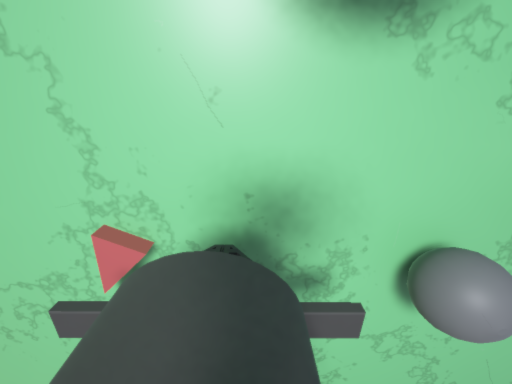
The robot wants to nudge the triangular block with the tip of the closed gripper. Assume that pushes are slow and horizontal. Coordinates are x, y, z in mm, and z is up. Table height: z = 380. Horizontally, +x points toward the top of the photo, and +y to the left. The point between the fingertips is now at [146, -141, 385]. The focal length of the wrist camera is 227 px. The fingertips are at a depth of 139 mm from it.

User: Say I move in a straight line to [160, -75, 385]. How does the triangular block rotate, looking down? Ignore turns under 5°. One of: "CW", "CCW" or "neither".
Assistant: CCW
